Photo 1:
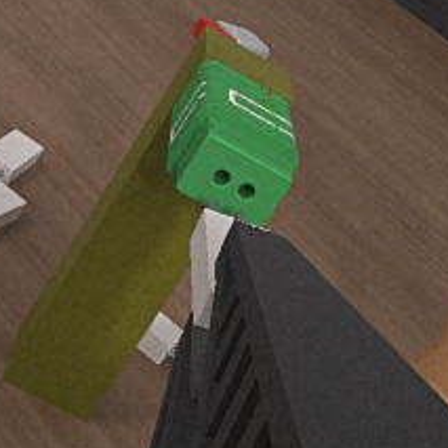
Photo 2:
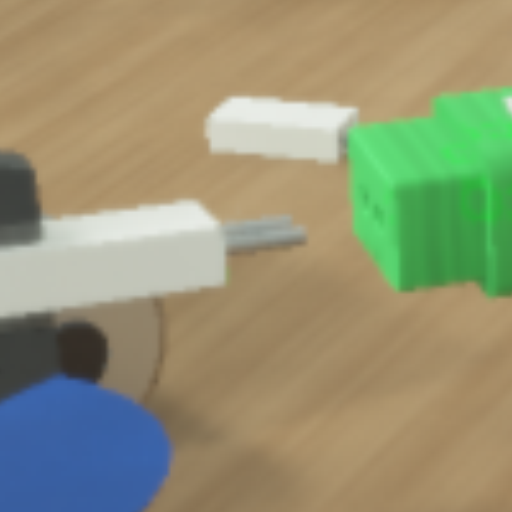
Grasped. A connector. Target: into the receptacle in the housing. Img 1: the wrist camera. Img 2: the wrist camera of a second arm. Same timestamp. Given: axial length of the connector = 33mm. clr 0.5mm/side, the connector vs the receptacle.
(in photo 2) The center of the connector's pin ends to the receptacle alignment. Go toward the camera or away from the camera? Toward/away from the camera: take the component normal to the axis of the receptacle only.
Toward

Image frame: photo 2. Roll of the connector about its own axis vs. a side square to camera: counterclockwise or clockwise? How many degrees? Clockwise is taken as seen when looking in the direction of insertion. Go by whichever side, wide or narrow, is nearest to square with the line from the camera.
Unclear from this view: probably between 34 degrees clockwise and 1 degree counterclockwise. A closer look or another angle would help.

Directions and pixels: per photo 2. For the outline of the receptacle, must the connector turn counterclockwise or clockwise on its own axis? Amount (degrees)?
8 degrees clockwise
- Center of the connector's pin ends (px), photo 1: (226, 209)
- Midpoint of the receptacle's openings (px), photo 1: (233, 185)
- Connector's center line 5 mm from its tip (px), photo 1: (228, 223)
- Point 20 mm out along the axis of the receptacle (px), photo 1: (236, 240)
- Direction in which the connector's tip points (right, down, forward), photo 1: [-0.05, -0.23, 0.97]
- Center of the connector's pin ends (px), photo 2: (296, 230)
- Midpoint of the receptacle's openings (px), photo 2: (371, 209)
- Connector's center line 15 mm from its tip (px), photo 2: (150, 250)
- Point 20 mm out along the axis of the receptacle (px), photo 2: (176, 236)
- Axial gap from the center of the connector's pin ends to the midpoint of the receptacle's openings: 8 mm
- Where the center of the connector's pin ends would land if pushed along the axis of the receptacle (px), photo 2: (369, 219)
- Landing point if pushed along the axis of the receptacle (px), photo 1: (225, 189)
